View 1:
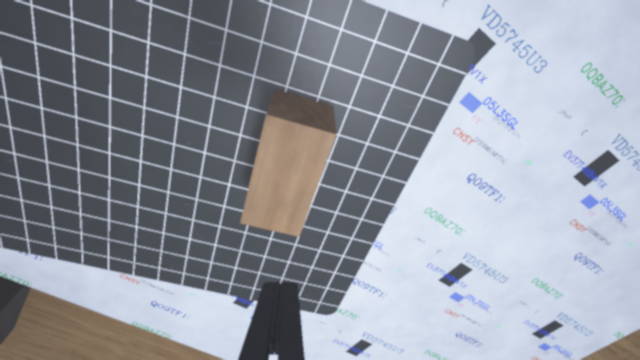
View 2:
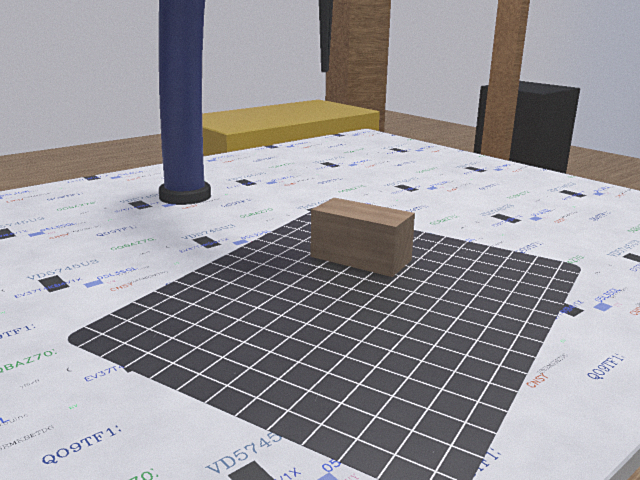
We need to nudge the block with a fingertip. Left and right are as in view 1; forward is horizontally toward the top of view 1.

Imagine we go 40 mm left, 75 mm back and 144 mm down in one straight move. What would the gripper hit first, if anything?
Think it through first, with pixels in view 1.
Path of the gripper's tip: (281, 286) to (256, 216)
Height above the table: 242 mm to 98 mm
Nothing is in the way.
Answer: Nothing
